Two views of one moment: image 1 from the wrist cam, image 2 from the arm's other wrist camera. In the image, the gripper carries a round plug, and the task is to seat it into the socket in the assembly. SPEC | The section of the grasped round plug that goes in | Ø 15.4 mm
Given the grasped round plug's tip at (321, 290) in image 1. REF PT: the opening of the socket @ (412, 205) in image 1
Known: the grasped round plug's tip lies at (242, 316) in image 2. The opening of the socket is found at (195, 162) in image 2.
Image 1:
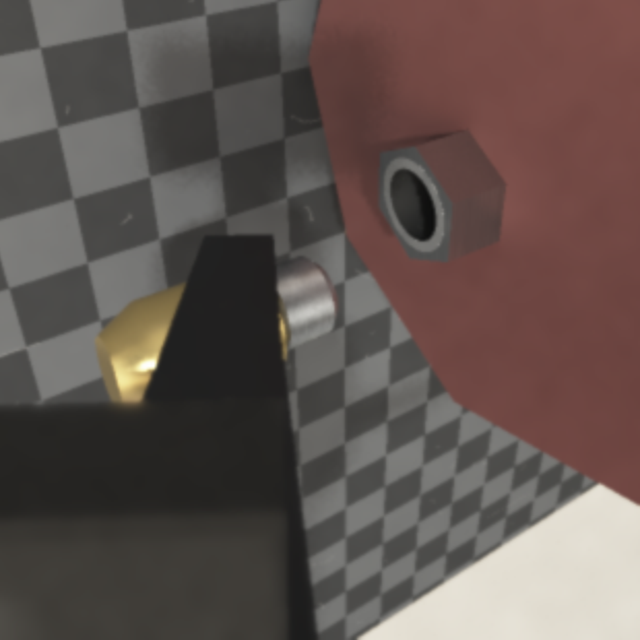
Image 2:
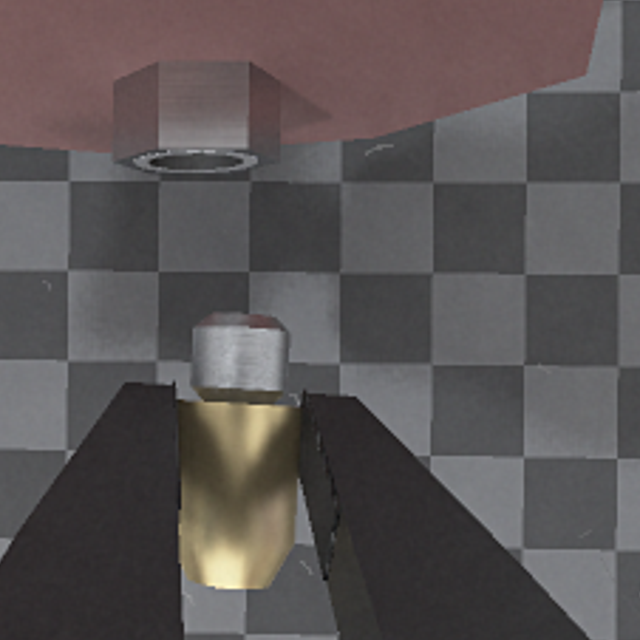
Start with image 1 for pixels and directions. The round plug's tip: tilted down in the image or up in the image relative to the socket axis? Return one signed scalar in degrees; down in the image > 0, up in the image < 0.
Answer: 0
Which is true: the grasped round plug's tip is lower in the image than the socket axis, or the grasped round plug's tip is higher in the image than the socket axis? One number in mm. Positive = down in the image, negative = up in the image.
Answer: 9.5
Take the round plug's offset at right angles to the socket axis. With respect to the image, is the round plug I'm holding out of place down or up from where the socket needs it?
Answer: down
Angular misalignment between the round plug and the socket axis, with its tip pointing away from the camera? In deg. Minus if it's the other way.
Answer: 4
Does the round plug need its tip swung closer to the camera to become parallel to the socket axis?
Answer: Yes
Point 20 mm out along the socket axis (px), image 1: (330, 234)
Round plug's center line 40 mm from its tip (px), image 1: (121, 369)
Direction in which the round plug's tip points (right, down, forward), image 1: [0.86, -0.23, 0.46]
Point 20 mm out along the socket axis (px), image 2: (194, 281)
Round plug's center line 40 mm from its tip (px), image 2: (228, 566)
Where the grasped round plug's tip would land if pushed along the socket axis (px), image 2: (243, 155)
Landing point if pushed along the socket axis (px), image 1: (429, 248)
